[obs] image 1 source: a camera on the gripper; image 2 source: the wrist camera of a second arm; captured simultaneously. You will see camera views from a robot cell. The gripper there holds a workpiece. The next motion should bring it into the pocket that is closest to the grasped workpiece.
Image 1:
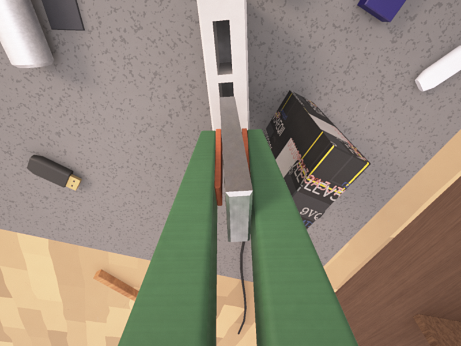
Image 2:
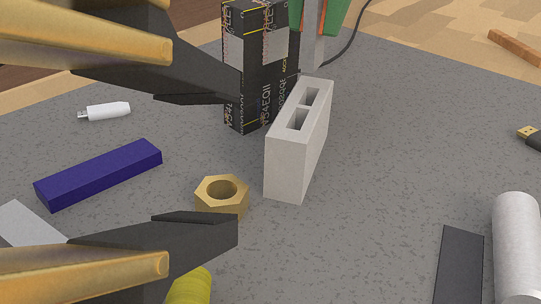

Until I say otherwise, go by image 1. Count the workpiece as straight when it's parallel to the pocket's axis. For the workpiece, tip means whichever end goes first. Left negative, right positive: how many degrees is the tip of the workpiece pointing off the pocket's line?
-3°

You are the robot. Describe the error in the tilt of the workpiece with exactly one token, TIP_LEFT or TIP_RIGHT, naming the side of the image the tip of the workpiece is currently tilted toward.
TIP_LEFT

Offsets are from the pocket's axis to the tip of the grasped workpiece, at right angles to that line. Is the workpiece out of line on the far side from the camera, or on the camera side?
On the far side from the camera, 1.4 mm.

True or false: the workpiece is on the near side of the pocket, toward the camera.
False
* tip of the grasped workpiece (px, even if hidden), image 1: (227, 118)
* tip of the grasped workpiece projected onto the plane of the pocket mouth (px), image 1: (227, 106)
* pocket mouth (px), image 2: (309, 96)
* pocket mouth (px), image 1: (227, 104)
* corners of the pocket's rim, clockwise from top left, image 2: (307, 86), (319, 88), (311, 106), (297, 104)

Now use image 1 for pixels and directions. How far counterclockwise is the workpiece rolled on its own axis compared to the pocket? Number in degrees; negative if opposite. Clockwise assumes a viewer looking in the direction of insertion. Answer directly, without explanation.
-3

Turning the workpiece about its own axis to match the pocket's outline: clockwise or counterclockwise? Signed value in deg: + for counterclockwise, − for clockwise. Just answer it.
3
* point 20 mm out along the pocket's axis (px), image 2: (312, 65)
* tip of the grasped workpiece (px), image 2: (312, 68)
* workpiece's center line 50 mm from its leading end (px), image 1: (235, 187)
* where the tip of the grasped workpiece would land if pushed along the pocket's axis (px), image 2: (309, 95)

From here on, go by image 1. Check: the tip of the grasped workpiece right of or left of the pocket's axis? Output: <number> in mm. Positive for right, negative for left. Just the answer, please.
0.2

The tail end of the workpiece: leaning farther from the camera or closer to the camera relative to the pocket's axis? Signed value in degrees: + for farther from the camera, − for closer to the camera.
6

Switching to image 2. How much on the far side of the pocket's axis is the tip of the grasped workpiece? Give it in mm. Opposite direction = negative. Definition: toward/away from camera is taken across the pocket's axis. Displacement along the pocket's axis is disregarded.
1.4

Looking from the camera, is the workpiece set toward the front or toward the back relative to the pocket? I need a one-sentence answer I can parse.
It is set toward the back.

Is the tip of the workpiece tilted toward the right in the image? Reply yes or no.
yes

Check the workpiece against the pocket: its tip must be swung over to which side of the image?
Left
